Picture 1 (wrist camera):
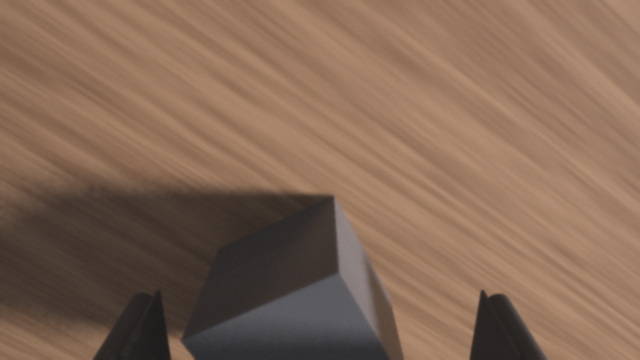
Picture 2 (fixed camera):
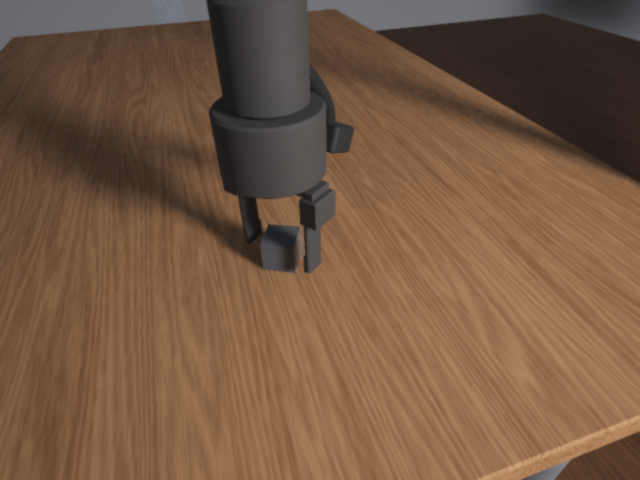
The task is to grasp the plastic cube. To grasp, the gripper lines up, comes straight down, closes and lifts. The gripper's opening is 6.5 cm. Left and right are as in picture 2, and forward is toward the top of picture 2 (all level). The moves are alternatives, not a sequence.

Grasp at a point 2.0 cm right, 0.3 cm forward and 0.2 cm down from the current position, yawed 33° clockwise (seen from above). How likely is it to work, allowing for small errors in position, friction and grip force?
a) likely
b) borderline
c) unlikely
c

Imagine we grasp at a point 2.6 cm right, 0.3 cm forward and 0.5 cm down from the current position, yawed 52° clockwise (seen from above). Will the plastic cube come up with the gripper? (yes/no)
no

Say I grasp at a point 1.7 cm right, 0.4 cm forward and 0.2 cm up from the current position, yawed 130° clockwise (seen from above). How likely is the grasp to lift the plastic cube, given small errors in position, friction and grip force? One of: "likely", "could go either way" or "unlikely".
unlikely

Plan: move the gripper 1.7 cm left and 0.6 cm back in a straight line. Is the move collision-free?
Yes

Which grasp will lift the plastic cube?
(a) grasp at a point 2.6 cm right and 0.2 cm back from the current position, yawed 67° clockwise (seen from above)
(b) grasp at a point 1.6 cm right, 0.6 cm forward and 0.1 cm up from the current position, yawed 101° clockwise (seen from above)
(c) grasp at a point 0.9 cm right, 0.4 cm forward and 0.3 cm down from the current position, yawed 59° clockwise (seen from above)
(c)

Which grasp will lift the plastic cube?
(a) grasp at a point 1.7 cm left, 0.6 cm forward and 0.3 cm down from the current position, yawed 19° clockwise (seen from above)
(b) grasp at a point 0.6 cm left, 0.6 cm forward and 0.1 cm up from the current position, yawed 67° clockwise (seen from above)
(b)

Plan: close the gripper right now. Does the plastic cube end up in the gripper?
Yes.

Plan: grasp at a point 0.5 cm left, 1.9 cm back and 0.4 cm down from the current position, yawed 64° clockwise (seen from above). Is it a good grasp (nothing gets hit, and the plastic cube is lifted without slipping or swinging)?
No.

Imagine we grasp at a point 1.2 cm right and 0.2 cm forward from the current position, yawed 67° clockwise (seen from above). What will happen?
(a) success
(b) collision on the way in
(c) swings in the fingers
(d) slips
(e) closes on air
a

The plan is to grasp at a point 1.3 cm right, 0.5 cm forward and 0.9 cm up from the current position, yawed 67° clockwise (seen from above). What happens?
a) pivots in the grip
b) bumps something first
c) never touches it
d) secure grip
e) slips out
d
